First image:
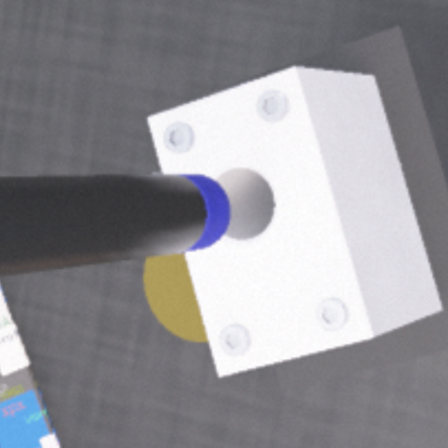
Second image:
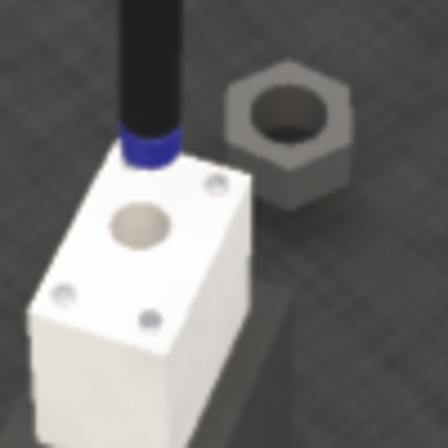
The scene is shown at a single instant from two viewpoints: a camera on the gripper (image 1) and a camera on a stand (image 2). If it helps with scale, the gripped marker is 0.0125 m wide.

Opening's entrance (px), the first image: [238, 204]
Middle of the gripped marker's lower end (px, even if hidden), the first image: [197, 211]
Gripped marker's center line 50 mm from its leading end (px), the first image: [45, 223]
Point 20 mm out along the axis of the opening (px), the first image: [192, 209]
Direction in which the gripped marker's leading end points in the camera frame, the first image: [0.44, -0.01, 0.90]
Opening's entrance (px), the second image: [140, 222]
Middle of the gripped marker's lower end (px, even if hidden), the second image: [150, 150]
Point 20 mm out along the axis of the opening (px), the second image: [138, 160]
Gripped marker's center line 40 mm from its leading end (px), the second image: [150, 15]
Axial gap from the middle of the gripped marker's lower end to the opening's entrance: 26 mm
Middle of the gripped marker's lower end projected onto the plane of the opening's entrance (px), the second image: [152, 231]
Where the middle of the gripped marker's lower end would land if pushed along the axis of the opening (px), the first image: [256, 204]
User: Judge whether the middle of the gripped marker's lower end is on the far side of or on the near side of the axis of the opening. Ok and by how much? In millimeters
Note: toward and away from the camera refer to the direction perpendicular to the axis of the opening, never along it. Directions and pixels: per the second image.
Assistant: Near side, 2 mm
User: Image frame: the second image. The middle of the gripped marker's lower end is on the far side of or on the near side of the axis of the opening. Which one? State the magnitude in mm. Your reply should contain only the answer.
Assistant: Near side, 2 mm
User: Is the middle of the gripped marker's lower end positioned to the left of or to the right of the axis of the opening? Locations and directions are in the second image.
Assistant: Right
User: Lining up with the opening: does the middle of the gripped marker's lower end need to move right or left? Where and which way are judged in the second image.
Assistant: Left
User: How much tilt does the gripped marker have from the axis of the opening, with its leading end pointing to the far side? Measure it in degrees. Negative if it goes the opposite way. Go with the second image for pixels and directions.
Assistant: -0.5
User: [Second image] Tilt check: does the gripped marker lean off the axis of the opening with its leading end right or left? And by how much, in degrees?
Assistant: Left, 0.8°
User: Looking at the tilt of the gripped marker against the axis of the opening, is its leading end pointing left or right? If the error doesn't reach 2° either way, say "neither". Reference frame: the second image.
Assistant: neither
